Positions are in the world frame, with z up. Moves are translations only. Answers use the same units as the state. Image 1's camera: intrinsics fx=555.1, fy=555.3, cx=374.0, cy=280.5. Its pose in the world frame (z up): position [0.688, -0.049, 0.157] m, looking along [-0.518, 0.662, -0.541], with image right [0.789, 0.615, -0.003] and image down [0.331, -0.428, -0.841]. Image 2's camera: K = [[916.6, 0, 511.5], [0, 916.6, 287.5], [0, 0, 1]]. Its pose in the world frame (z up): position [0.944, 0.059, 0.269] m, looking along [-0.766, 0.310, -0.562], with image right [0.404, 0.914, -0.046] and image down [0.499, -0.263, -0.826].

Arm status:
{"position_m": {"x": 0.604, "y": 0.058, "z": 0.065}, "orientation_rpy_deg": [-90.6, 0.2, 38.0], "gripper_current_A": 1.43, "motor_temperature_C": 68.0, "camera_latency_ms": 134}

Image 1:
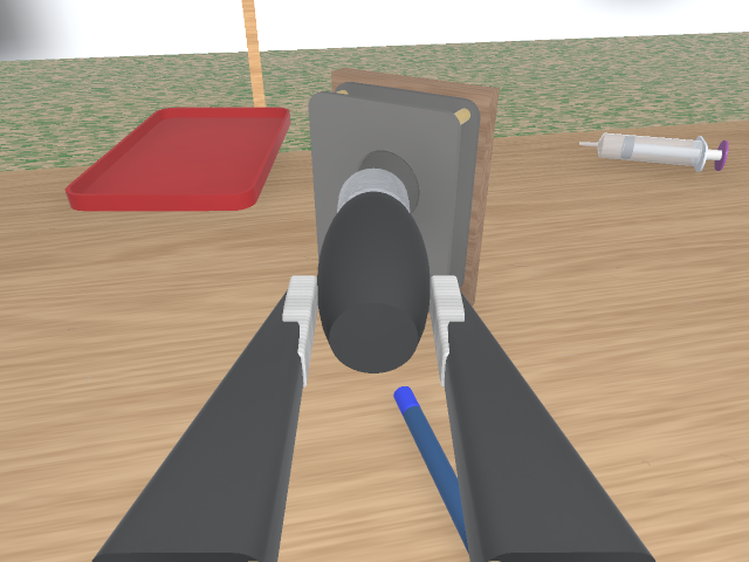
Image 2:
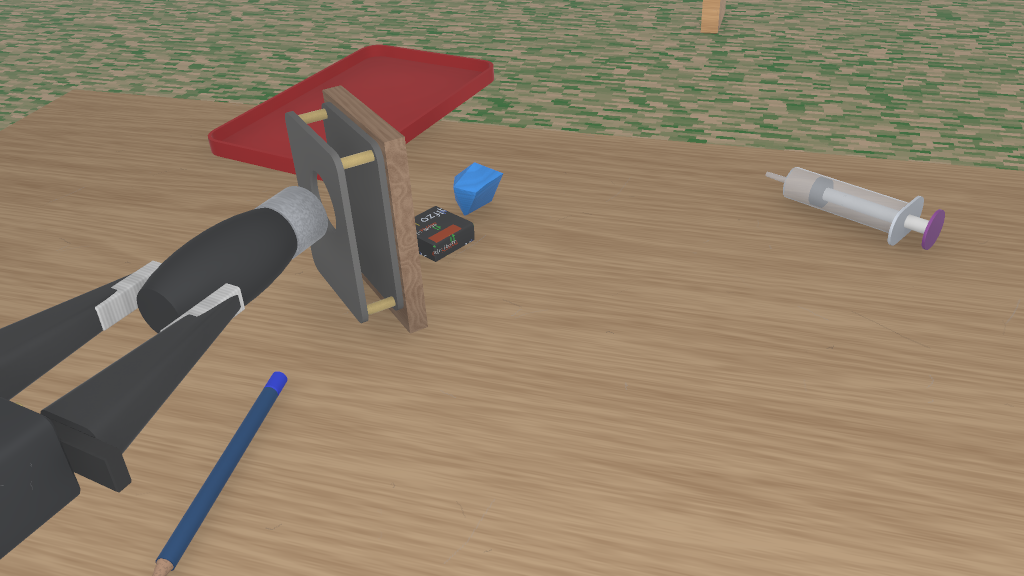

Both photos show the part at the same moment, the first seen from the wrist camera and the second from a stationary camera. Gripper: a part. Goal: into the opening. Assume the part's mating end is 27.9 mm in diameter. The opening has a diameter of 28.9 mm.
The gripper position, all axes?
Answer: {"x": 0.604, "y": 0.058, "z": 0.065}
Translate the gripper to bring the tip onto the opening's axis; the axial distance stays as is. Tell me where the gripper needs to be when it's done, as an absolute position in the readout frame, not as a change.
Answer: {"x": 0.605, "y": 0.058, "z": 0.067}
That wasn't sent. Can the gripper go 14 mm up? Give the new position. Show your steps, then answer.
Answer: Now at {"x": 0.604, "y": 0.058, "z": 0.065}
Move by {"x": 0.000, "y": 0.000, "z": 0.014}
x: 0.604 + 0.000 = 0.604
y: 0.058 + 0.000 = 0.058
z: 0.065 + 0.014 = 0.079
Answer: {"x": 0.604, "y": 0.058, "z": 0.079}
